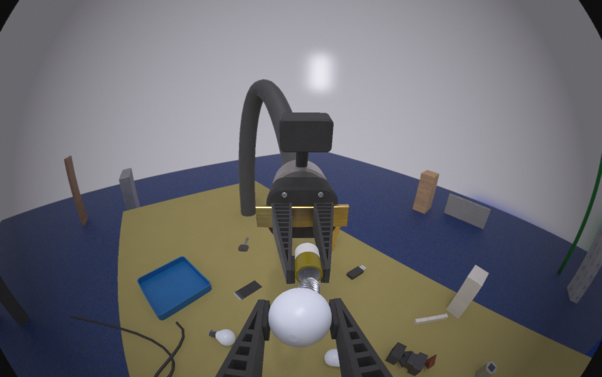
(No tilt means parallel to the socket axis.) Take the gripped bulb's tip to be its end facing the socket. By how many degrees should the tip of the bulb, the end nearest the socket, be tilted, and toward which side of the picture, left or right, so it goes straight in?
11° to the left
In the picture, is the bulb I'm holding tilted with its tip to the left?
No
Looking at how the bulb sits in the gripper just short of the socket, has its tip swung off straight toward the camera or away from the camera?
Its tip has swung 14° away from the camera.
